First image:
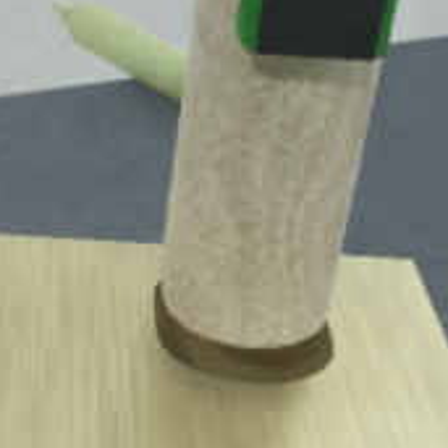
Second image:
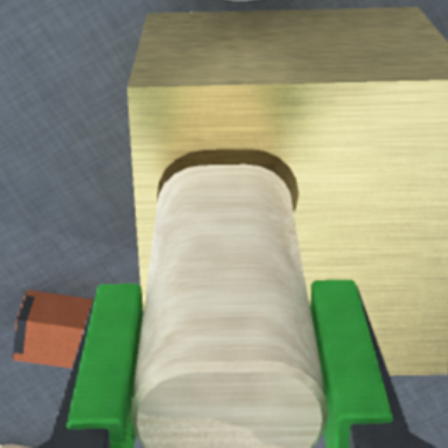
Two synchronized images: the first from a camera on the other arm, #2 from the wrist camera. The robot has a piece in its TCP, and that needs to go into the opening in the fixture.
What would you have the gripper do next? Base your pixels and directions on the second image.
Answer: It's lined up and straight, so slide it straight in.
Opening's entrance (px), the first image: [241, 320]
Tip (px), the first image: [240, 295]
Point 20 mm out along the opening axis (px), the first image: [263, 194]
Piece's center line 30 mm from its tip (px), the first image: [274, 96]
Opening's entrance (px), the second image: [227, 195]
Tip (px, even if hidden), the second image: [224, 204]
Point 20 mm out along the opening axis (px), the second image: [229, 236]
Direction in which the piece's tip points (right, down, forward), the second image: [0.00, -0.39, 0.92]
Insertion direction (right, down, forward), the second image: [0.00, -0.39, 0.92]
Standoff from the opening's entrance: 3.6 mm
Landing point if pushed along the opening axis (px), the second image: [224, 197]
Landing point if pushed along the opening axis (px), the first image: [236, 316]
